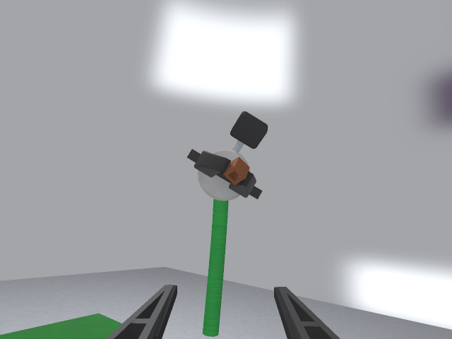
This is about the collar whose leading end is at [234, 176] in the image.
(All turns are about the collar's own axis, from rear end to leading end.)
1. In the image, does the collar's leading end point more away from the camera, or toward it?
toward

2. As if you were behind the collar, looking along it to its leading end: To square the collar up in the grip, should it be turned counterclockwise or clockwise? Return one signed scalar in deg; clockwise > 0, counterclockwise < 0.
+16.7
